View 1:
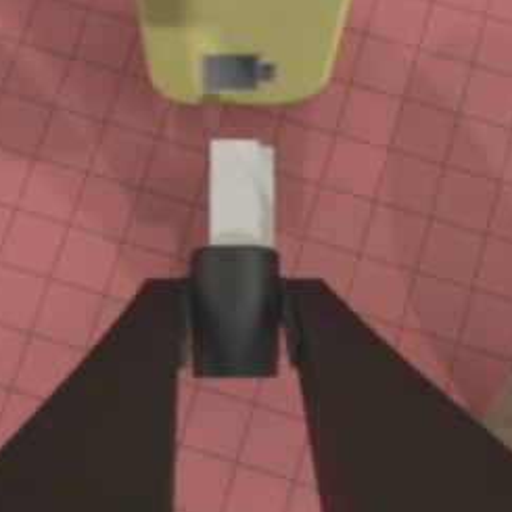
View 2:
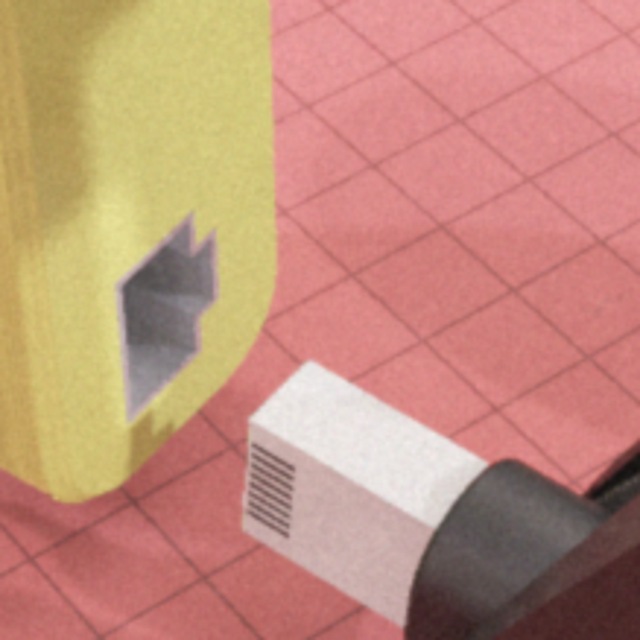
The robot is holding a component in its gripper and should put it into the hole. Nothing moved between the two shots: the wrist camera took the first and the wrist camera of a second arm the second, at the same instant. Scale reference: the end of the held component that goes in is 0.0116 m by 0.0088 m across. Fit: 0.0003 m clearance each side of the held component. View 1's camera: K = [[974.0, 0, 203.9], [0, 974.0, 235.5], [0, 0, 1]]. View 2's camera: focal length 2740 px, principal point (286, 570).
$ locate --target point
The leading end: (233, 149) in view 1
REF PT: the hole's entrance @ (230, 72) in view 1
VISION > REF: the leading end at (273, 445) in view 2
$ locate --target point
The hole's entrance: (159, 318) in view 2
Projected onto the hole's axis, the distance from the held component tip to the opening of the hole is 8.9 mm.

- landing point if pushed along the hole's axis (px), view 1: (232, 92)
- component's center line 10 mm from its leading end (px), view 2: (394, 517)
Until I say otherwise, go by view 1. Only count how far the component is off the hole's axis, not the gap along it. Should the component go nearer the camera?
Yes
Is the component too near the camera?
No
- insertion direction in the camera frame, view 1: [0.00, -0.97, 0.23]
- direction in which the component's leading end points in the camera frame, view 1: [0.00, -0.99, 0.16]
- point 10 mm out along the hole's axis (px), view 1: (231, 141)
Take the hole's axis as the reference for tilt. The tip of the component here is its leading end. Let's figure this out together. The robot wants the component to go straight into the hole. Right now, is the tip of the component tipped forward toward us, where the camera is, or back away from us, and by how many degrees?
Forward toward us, 4 degrees.
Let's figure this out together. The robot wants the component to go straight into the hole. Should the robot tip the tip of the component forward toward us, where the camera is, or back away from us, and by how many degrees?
Back away from us, 4 degrees.
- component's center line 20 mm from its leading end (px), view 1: (234, 287)
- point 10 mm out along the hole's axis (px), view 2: (281, 382)
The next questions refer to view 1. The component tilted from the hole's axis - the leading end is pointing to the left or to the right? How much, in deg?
0°
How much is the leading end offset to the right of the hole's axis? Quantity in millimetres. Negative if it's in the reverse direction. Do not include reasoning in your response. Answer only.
0.3
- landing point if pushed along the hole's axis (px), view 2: (168, 389)
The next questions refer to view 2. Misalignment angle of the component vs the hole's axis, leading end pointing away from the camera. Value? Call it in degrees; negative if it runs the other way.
-3
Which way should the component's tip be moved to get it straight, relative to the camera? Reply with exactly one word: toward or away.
away
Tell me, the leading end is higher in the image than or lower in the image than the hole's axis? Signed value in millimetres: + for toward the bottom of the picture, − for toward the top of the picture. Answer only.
3.9
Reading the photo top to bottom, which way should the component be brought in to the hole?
Toward the top
